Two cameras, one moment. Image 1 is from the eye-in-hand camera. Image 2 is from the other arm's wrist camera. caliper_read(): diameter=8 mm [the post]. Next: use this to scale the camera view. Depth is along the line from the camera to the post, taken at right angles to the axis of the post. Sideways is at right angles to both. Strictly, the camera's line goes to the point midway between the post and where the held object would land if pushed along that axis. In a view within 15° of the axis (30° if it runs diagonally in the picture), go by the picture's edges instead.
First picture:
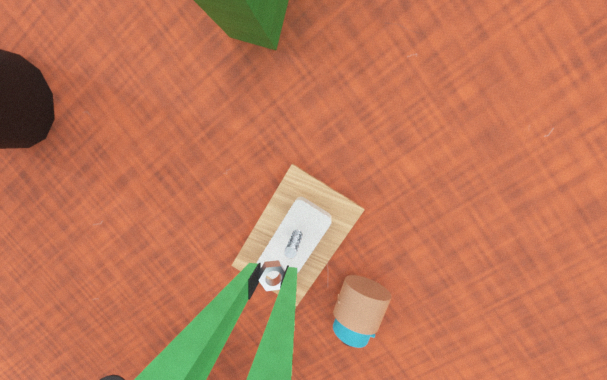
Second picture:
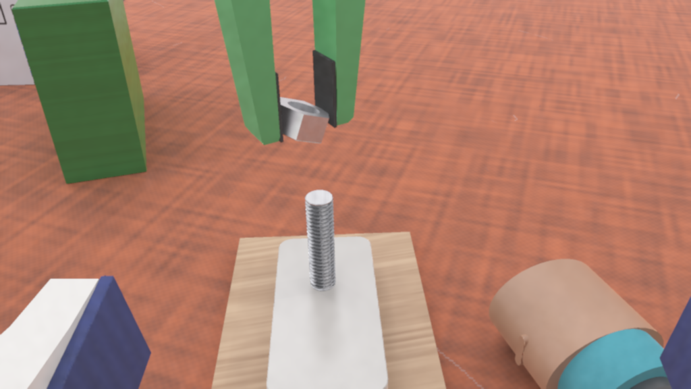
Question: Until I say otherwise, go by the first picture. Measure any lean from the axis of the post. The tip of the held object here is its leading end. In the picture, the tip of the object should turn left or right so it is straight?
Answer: right
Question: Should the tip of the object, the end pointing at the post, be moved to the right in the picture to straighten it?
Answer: Yes
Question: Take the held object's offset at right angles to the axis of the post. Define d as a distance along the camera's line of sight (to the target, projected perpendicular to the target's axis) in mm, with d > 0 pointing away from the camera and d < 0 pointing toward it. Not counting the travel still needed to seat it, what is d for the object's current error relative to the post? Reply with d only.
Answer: 3
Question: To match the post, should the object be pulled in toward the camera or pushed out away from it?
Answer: Pulled in
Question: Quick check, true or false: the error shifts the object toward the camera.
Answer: False
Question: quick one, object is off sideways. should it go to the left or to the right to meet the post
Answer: to the right
